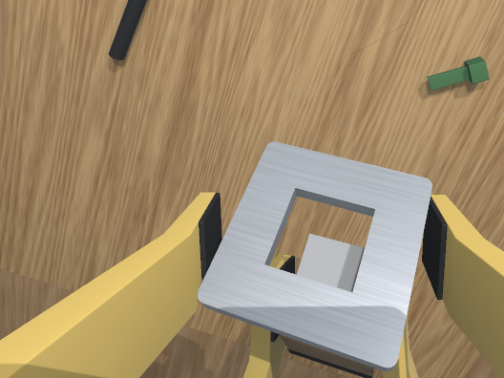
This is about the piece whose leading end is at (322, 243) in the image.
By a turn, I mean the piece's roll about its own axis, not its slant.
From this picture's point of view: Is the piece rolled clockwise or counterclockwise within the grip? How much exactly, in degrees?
clockwise, 18°
